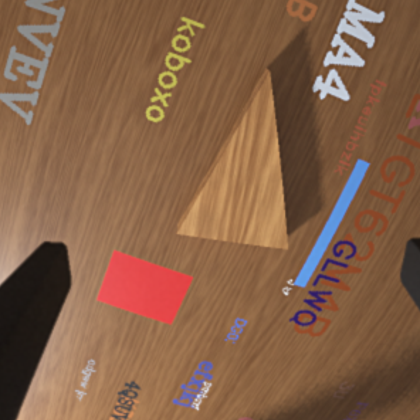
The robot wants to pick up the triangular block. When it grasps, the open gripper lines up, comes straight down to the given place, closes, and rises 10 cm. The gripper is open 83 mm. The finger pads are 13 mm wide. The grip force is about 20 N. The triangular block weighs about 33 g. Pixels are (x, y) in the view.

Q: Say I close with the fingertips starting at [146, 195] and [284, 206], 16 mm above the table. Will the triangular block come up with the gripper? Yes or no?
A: No
